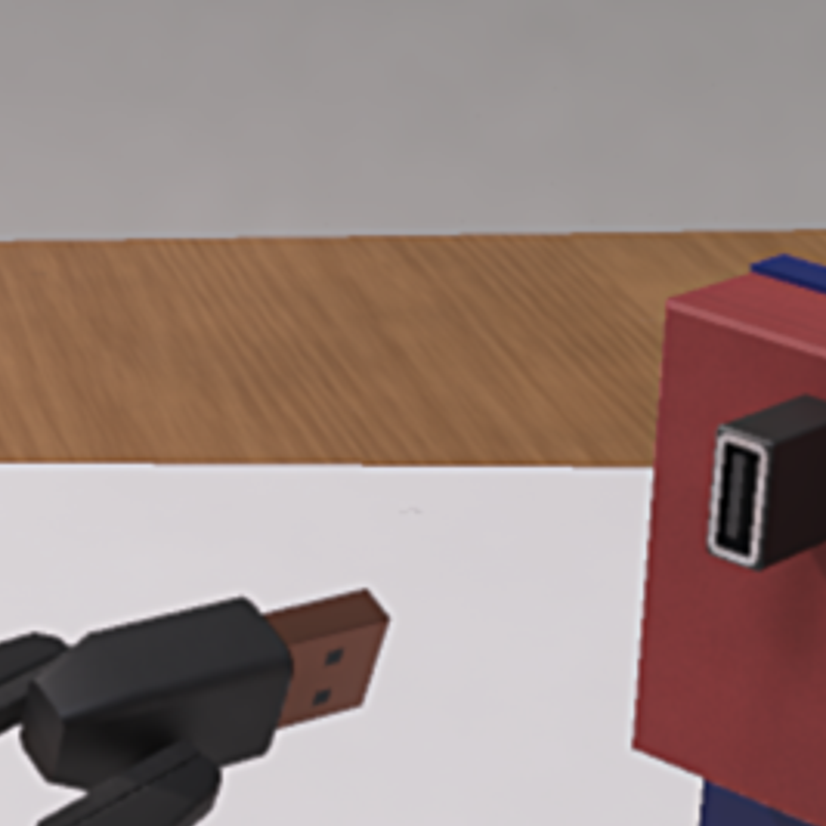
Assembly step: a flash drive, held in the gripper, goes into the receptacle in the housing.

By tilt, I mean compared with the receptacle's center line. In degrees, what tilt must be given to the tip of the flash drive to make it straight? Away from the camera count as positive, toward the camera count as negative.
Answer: +11°
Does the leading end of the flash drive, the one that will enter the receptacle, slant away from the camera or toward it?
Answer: toward
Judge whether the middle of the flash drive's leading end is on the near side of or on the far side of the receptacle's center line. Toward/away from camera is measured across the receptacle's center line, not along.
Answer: near side
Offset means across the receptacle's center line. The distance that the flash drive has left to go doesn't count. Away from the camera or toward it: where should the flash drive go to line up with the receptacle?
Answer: Away from it
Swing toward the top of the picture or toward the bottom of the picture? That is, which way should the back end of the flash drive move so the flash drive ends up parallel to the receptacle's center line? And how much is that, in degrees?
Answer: down, 6°
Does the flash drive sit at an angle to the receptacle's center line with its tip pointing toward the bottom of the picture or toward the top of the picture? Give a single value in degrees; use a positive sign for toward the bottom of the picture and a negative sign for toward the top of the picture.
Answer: 6
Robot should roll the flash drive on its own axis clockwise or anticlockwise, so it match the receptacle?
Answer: anticlockwise
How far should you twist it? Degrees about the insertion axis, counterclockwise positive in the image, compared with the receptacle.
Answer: +22
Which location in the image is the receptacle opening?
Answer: (737, 499)
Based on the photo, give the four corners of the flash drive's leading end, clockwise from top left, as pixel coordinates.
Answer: (368, 585), (393, 617), (364, 708), (339, 676)
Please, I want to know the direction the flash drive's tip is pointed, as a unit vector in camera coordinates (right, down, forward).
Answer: [0.74, -0.28, 0.61]
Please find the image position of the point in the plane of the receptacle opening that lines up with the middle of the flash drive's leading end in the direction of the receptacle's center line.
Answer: (748, 492)
